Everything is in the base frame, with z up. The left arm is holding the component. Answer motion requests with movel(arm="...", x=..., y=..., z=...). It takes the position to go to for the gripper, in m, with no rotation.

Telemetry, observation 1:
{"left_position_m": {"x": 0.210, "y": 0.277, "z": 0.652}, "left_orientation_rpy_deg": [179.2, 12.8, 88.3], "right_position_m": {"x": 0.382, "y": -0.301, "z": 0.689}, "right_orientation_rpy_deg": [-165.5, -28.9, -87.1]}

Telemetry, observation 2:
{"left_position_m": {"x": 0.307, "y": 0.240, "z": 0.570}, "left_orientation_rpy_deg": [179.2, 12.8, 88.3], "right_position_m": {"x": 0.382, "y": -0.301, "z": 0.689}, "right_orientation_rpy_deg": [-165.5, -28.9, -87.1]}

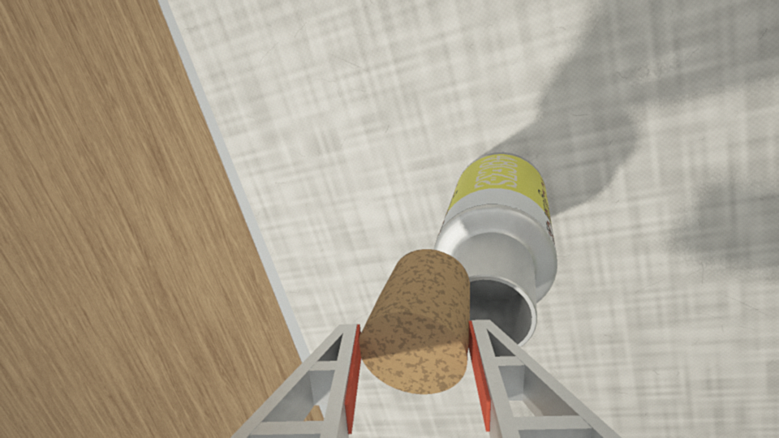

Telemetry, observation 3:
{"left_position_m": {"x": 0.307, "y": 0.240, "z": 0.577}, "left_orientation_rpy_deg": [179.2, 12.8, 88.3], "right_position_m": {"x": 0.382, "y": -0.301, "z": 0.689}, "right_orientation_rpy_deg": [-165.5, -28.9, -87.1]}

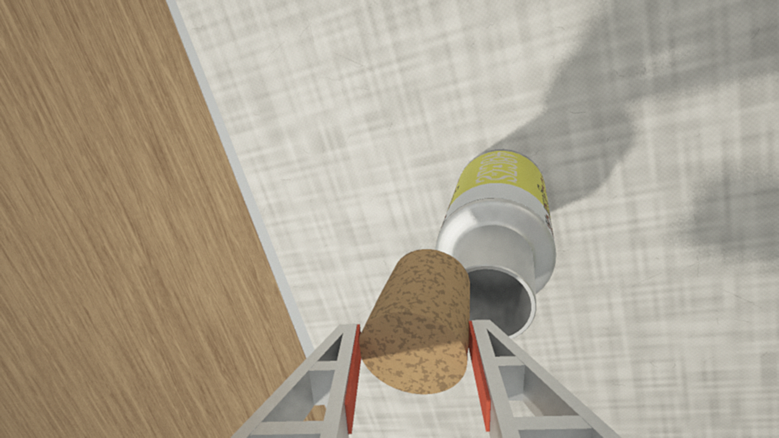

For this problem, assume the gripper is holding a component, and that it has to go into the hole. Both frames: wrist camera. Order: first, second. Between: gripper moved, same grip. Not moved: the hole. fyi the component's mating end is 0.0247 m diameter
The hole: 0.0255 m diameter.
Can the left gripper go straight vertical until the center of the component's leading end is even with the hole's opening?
movel(arm="left", x=0.307, y=0.240, z=0.567)
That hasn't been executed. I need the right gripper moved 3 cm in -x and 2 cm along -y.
movel(arm="right", x=0.352, y=-0.321, z=0.689)
